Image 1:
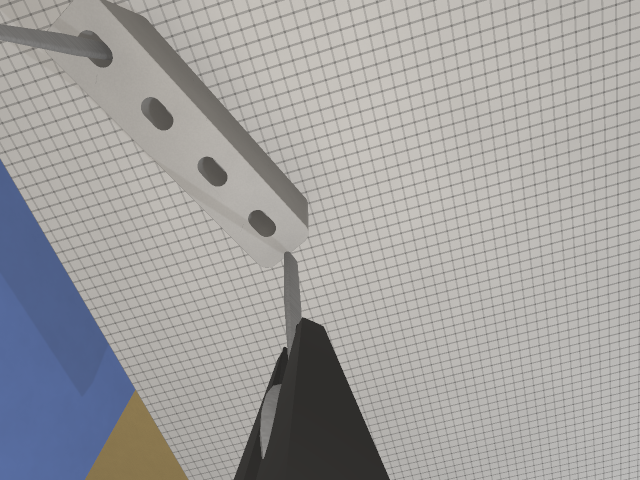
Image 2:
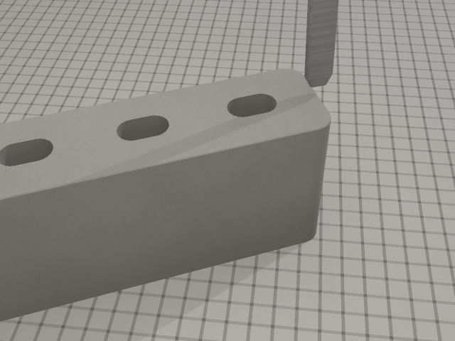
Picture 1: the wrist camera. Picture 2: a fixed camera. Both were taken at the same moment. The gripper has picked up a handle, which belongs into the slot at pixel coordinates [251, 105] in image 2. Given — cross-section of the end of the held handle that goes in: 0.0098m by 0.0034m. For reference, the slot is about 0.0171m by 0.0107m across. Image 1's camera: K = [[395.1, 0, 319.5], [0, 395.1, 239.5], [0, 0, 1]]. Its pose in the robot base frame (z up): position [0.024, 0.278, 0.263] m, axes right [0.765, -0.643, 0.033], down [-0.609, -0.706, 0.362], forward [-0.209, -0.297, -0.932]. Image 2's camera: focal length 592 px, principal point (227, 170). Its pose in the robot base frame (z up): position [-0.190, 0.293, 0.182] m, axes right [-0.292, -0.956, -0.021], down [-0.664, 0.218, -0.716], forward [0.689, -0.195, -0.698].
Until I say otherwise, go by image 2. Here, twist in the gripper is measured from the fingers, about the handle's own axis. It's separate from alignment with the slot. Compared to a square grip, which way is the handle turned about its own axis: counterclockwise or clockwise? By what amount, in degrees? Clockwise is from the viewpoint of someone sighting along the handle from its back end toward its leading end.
Clockwise, 26.4°
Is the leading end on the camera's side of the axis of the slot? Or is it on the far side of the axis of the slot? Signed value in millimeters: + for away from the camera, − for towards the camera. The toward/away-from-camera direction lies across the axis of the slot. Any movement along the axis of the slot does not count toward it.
9.2
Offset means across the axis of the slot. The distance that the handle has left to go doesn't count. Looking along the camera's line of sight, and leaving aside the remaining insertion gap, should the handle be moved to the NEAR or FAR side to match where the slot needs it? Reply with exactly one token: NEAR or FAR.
NEAR
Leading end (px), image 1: (290, 256)
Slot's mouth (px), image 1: (262, 223)
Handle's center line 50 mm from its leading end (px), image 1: (292, 296)
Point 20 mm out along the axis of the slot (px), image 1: (258, 236)
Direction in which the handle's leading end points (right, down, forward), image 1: [-0.08, -0.32, 0.95]
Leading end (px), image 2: (317, 84)
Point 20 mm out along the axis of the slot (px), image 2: (252, 54)
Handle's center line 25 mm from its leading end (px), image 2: (322, 16)
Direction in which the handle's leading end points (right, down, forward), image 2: [0.05, 0.76, 0.65]
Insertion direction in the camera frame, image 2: [0.02, 0.72, 0.70]
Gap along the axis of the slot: 3.0 mm
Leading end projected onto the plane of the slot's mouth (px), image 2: (317, 91)
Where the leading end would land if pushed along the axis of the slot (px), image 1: (290, 253)
